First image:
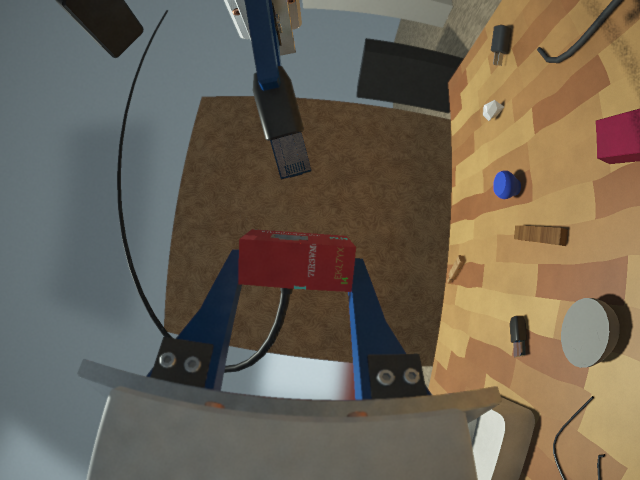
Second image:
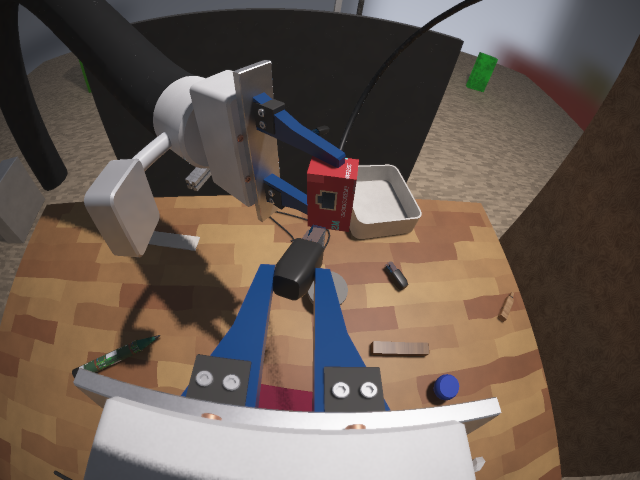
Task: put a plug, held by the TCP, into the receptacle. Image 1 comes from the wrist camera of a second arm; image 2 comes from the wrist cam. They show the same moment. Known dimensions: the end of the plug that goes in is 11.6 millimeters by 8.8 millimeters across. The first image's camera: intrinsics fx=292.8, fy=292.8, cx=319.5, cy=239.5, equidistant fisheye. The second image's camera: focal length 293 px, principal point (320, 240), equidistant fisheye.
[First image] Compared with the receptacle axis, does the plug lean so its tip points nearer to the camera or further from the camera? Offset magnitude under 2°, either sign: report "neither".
further

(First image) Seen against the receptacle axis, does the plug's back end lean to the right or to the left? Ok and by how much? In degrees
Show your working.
Tip at (296, 174)
30 mm back along its center line: (275, 97)
If it were straight, that would be at (303, 97)
The difference has a component of 26.9 px to the left
At about 2.69 px/mm, that's 26.9 / 2.69 = 10.0 mm
Its back end leans asin(10.0 / 30) = 19° that way, so its tip points to the right
So: left, 19°

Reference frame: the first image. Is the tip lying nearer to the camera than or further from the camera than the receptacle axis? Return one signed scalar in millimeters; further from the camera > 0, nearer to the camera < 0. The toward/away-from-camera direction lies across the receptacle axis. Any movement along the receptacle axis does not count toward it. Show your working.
The first image: tip at (296, 174), receptacle at (289, 237)
The second image: tip at (318, 236), receptacle at (328, 200)
Let g be the gap along the axis, d the offset away from the first image's camera, and s the offset to the right in the first image
s ≈ 0.8 mm
In the first image it looks 23.5 mm out along the axis: 0.99 g + 0.17 d = 23.5
In the second image it looks -1.1 mm across the axis (right is positive): 0.99 d + 0.13 s = -1.1
Solving: g = 23.9 mm, d = -1.2 mm
So: -1.2
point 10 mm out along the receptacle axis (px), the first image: (291, 211)
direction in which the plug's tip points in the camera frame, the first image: [0.24, 0.91, 0.35]
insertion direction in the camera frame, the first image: [-0.08, 0.98, 0.17]
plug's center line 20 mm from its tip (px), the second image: (304, 258)
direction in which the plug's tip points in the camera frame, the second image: [0.31, -0.51, 0.81]
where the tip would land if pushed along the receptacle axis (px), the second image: (325, 201)
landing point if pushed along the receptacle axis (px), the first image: (291, 237)
